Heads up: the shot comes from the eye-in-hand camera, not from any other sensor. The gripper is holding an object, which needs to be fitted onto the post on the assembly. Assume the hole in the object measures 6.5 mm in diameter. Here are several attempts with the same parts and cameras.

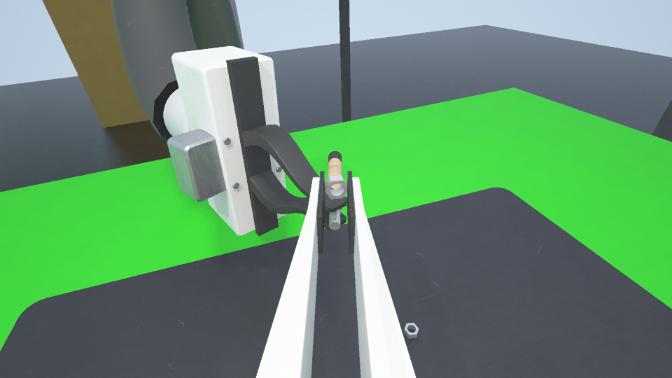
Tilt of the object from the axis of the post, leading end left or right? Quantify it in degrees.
9.6 degrees left
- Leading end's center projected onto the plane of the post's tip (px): (335, 182)

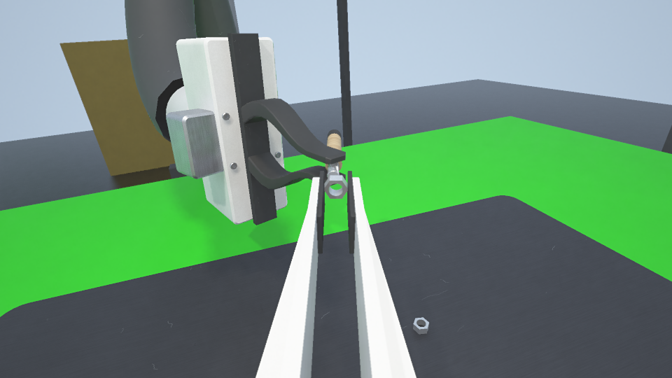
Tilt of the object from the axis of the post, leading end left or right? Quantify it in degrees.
1.4 degrees right
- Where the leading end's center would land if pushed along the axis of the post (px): (336, 177)

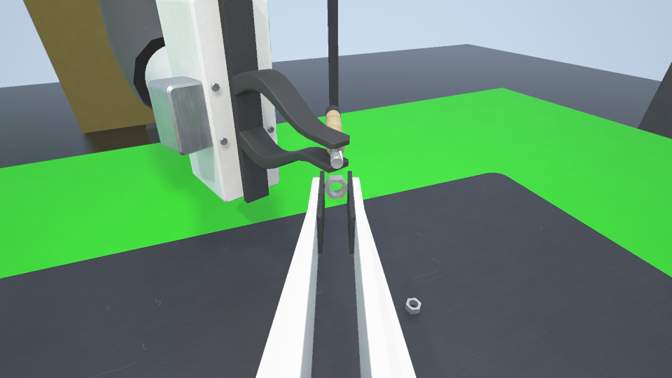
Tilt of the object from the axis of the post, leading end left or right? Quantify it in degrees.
2.3 degrees left
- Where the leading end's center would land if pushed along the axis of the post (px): (335, 182)

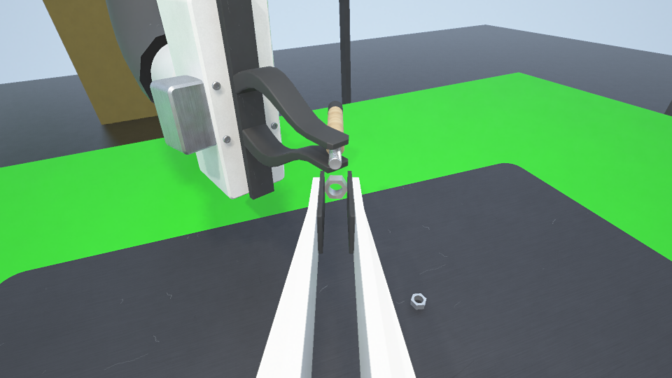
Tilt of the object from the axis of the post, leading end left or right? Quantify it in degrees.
3.1 degrees right
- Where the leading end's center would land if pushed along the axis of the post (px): (336, 183)

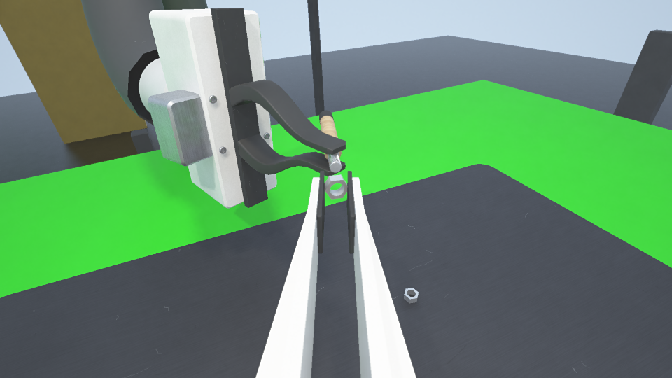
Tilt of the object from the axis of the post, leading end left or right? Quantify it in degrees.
6.0 degrees left
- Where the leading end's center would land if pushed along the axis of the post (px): (333, 173)

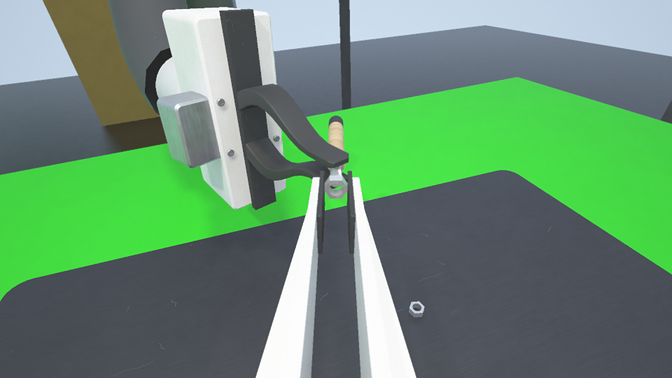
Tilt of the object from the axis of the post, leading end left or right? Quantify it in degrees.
0.0 degrees
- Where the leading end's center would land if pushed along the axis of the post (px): (335, 182)

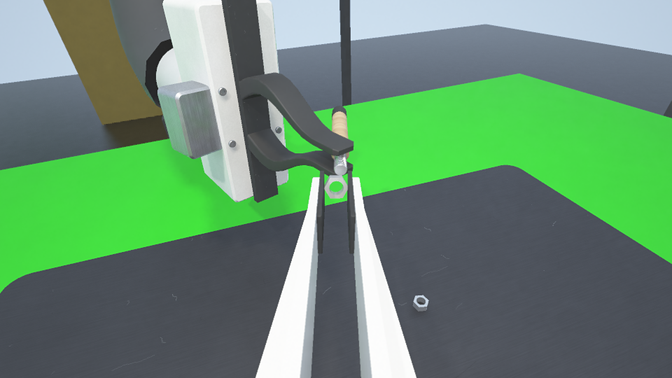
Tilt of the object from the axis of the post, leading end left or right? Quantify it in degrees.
3.7 degrees left
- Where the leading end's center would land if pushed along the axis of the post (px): (335, 183)

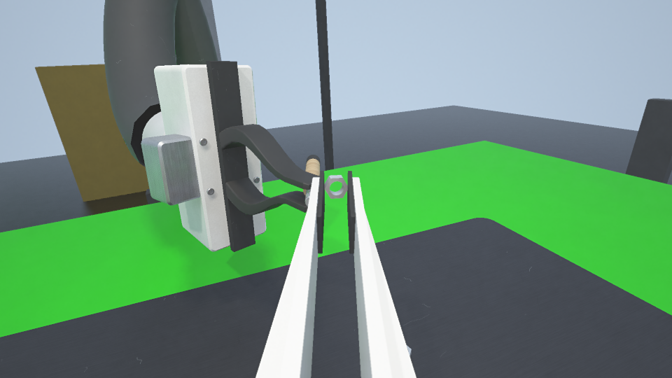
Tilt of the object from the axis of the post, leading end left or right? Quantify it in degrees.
5.5 degrees left
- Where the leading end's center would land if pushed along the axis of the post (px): (334, 182)
